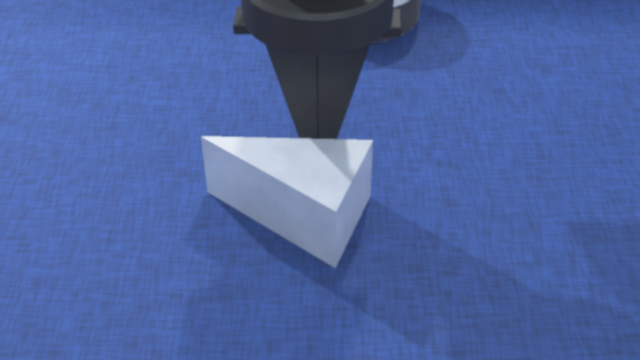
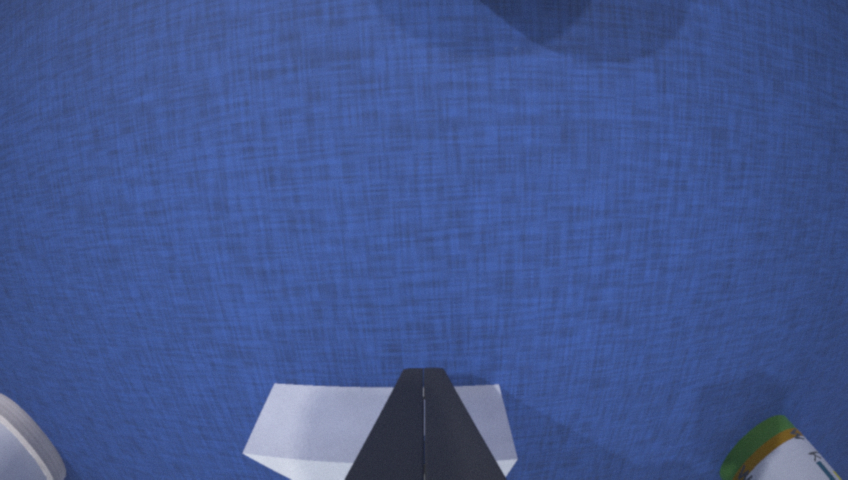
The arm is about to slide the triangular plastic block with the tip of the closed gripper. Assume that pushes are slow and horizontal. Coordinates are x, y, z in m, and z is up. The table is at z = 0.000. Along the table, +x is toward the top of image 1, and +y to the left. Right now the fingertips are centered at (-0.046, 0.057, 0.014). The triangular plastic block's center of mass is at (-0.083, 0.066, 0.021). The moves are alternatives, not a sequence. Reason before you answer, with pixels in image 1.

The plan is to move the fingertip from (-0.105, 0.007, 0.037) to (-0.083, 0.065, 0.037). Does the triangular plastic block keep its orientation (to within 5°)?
Center of mass: (302, 190)
Path: (414, 196) to (304, 168)
The line of the push goes through the center of mass.
That leaves almost no lever to turn it.
Answer: Yes.

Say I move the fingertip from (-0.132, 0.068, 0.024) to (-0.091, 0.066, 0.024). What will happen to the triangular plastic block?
Center of mass: (302, 190)
Path: (297, 251) to (301, 196)
The line of the push goes through the center of mass.
The fingertip meets that side 37° from head-on, so it slides along it, and the force ends up right of the center of mass.
That turns it counterclockwise.
Answer: It slides, and turns counterclockwise by about 25° (seen from above).

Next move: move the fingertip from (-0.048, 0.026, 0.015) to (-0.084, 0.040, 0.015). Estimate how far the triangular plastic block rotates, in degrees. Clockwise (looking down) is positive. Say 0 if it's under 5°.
Center of mass: (302, 190)
Path: (371, 157) to (350, 200)
Looking along the push, its line passes 0.025 m left of the center of mass.
Pushing on the left turns it clockwise.
Answer: 23
